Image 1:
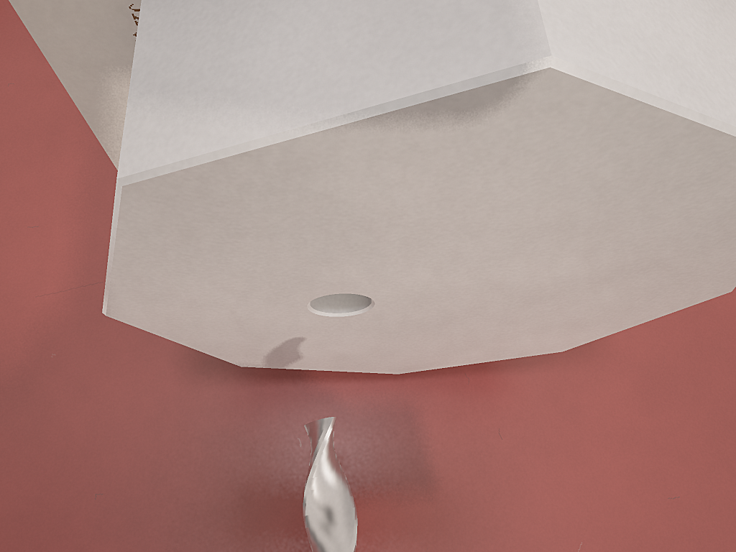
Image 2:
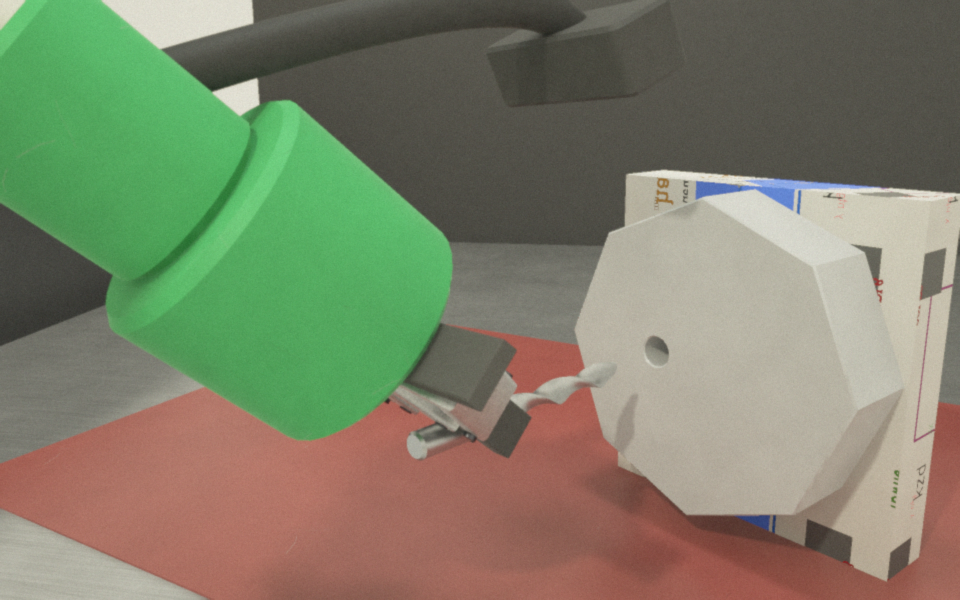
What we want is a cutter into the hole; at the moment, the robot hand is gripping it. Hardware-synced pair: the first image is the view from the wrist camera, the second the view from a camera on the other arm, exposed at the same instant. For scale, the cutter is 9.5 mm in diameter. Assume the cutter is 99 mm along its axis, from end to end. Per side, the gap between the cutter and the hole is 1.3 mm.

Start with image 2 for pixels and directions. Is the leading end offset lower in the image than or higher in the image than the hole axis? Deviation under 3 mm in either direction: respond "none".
none
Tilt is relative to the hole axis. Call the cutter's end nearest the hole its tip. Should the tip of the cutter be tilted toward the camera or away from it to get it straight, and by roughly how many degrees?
Toward the camera, 4.2°
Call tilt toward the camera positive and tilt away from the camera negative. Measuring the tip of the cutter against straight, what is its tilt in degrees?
-4.2°
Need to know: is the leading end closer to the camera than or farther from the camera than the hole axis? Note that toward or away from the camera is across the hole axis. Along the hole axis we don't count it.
farther
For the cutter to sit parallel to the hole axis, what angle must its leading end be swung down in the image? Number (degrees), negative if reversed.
+2.3
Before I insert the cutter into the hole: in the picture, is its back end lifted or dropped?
Dropped
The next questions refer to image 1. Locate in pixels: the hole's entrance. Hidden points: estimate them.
(341, 305)
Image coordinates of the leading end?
(319, 421)
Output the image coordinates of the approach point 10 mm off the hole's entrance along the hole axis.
(343, 355)
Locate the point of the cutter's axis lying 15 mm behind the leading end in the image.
(329, 507)
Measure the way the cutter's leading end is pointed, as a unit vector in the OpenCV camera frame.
[-0.15, -0.91, 0.38]
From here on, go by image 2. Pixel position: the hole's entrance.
(655, 351)
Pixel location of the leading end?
(610, 371)
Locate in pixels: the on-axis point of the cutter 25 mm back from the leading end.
(569, 387)
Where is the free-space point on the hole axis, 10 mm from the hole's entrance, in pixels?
(639, 357)
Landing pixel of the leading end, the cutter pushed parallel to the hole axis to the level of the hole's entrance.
(645, 359)
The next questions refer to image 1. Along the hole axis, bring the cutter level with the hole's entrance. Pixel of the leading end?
(317, 314)
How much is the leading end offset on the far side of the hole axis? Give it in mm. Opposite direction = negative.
+4.5
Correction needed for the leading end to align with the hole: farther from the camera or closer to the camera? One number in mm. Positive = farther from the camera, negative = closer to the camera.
-4.5
